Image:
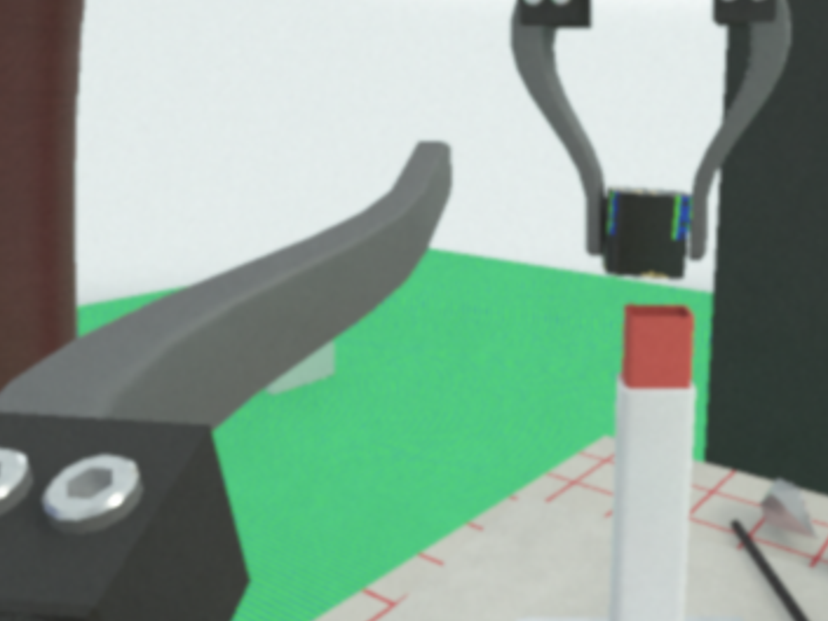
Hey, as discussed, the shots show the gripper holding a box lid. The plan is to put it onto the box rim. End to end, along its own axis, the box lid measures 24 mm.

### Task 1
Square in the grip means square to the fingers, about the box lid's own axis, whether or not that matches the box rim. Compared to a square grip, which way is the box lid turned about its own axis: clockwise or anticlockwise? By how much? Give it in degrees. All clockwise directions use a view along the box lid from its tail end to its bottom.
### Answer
16° anticlockwise

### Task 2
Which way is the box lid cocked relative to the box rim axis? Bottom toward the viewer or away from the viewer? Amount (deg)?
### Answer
2° toward

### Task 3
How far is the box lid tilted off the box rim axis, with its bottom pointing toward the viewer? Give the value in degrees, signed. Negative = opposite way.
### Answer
2

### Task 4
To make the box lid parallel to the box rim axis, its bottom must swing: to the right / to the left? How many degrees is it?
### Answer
3° right

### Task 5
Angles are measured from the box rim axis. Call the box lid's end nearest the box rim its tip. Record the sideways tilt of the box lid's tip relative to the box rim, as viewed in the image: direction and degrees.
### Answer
Left, 3°

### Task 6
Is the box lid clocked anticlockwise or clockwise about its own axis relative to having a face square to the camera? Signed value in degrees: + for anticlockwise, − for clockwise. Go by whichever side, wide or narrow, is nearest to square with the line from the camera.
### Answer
8

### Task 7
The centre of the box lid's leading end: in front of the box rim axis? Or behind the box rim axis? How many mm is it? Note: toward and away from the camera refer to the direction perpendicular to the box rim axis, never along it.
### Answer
Can't tell exactly from this view: somewhere between 7 mm in front and 5 mm behind. A closer look or another angle would help.

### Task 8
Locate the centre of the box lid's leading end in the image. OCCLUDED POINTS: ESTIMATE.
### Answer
(642, 271)

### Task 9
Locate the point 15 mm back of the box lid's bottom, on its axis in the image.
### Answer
(646, 222)

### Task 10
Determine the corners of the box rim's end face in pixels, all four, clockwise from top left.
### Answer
(623, 303), (687, 304), (695, 317), (628, 317)

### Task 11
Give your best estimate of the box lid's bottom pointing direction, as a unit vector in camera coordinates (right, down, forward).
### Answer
[-0.08, 0.99, 0.13]

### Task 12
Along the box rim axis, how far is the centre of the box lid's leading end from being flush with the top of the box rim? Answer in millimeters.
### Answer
11 mm

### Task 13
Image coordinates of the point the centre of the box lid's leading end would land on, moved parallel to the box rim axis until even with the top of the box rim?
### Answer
(640, 308)

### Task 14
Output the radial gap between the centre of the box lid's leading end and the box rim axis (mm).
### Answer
5
